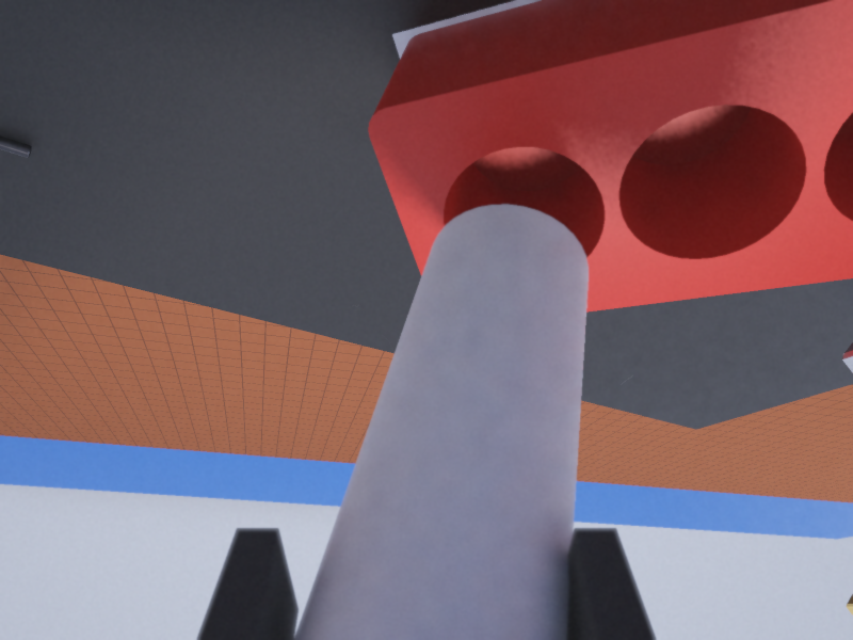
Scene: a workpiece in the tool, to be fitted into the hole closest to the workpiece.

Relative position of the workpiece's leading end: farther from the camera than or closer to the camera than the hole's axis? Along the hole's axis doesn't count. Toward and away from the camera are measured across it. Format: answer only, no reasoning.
Closer

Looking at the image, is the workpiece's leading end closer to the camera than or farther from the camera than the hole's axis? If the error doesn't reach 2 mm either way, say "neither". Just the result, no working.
Closer

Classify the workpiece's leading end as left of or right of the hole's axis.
Left

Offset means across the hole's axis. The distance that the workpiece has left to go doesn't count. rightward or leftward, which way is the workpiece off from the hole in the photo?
leftward

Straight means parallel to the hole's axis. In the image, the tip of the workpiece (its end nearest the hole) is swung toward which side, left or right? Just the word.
right

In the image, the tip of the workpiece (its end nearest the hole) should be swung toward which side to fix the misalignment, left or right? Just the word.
left

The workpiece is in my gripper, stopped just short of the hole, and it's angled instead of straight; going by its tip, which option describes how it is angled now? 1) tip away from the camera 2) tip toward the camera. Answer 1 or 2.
2

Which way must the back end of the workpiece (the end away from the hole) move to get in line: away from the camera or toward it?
Toward it
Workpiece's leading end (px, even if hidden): [508, 265]
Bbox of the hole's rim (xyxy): [444, 147, 605, 283]
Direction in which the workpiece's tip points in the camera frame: [0.22, -0.67, 0.71]
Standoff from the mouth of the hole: 21.7 mm
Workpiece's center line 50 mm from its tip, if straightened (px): [490, 471]
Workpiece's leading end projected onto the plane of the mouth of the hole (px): [513, 209]
